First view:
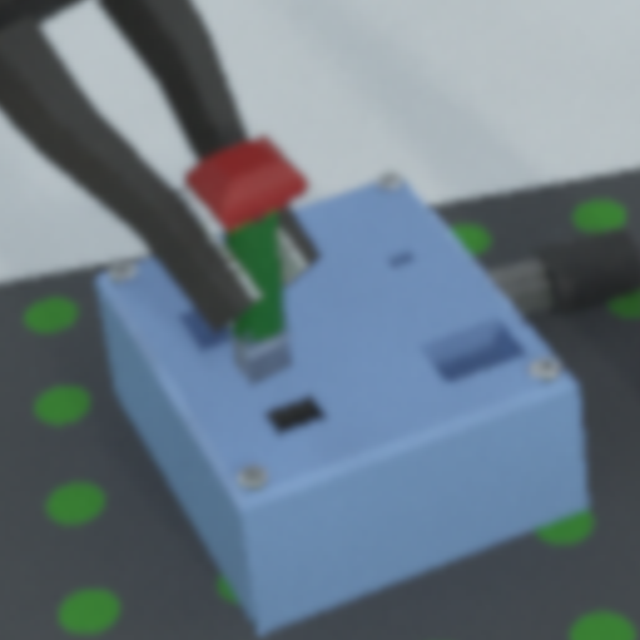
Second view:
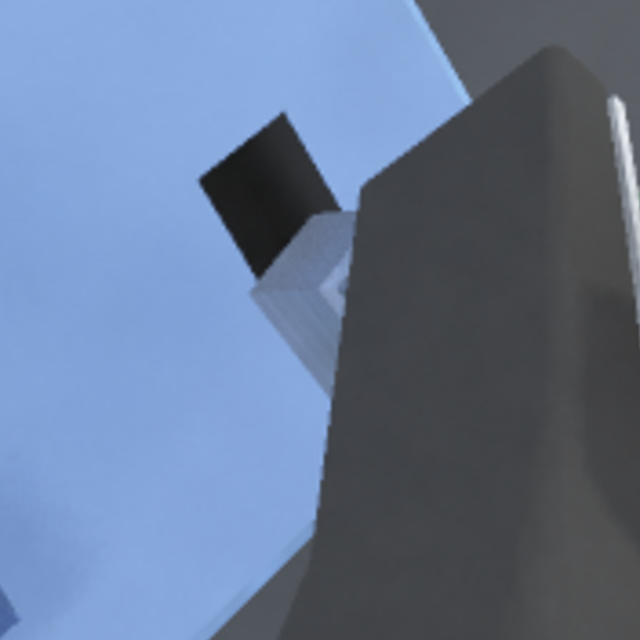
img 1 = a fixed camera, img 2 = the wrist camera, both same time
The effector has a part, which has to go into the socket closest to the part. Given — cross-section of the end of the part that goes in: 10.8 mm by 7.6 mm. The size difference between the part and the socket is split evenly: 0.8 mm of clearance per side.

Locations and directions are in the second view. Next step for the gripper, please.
Tilt the part's tail end 4° toward the bottom of the picture and 5° to the near side, pivoting on its tip. Twist it 7° clockwise, as seen from its tail end. Move the part 6.9 mm toward the top of the picture and 2.2 mm to the far side. Then slide it straight in.

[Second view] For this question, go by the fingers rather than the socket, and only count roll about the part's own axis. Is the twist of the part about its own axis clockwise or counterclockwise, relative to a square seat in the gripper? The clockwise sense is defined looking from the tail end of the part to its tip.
clockwise
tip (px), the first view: [263, 366]
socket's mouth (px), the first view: [295, 414]
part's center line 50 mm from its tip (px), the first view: [247, 201]
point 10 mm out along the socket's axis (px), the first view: [290, 380]
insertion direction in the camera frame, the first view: [0.11, 0.88, 0.46]
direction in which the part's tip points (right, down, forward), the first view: [0.07, 0.83, 0.56]
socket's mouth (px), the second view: [280, 211]
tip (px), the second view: [321, 310]
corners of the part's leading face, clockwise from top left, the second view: [309, 219], [390, 326], [333, 403], [248, 294]
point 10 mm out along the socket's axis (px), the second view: [346, 212]
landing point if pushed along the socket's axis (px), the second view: [248, 302]
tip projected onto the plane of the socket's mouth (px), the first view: [268, 405]

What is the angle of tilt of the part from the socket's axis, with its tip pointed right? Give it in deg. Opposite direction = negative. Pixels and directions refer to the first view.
-2
